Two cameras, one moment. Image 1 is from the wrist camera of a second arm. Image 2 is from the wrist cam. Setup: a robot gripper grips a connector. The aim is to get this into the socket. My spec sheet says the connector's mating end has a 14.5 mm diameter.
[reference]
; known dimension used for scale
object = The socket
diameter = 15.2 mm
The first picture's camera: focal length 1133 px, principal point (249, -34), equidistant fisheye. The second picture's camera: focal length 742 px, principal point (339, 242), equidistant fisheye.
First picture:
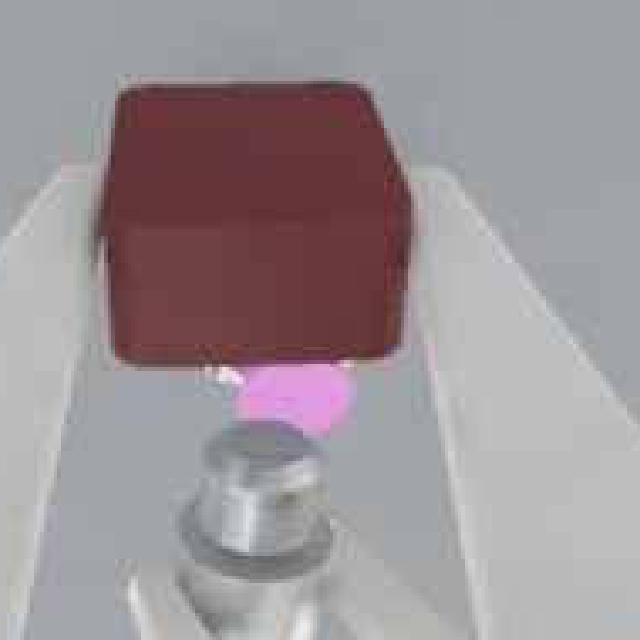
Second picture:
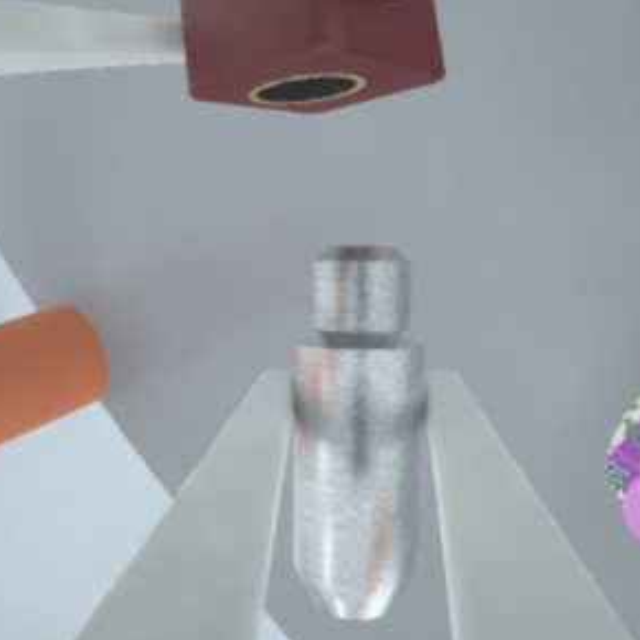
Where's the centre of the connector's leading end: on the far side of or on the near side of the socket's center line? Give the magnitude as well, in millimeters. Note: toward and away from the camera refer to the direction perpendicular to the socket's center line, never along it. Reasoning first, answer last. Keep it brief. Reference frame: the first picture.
The first picture: leading end at (267, 441), socket at (232, 286)
The second picture: leading end at (361, 247), socket at (306, 89)
Let g be the gap along the axis, d the offset away from the first picture's camera, and s the offset to the right in the first picture
s ≈ 4.0 mm
In the first picture it looks 18.7 mm out along the axis: 0.84 g - 0.54 d + 0.01 s = 18.7
In the second picture it looks 23.6 mm out along the axis: 0.97 g + 0.17 d - 0.15 s = 23.6
Solving: g = 24.4 mm, d = 3.3 mm
Answer: Far side, 3.3 mm

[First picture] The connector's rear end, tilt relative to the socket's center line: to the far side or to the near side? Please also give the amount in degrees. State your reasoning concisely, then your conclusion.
Leading end at (267, 441)
30 mm back along its center line: (243, 620)
If it were straight, that would be at (265, 606)
The difference has a component of 16.2 px to the near side
At about 5.46 px/mm, that's 16.2 / 5.46 = 3.0 mm
Its rear end leans asin(3.0 / 30) = 6° that way, so its leading end points to the far side
Answer: Near side, 6°

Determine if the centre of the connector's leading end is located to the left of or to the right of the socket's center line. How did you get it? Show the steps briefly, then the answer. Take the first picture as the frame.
Leading end at (267, 441), socket at (232, 286)
Gap along the axis ≈ 24.2 mm
Pushed straight in, it lands at (270, 270)
Its miss has a component of 37.7 px right
Scale that way ≈ 9.47 px/mm
Offset = 37.7 / 9.47 = 4.0 mm
Answer: Right
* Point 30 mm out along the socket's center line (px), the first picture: (233, 494)
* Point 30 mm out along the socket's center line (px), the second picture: (332, 290)
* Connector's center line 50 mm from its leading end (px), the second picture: (357, 571)
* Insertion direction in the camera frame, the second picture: [-0.13, -0.99, 0.02]
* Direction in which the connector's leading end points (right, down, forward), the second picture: [0.01, -1.00, 0.03]
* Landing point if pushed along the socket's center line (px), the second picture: (340, 85)

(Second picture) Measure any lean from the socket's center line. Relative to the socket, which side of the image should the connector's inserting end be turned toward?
Left

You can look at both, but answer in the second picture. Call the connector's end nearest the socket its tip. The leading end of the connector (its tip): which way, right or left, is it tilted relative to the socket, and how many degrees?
Right, 8°

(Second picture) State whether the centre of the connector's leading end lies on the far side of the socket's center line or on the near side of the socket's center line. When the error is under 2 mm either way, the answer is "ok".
ok
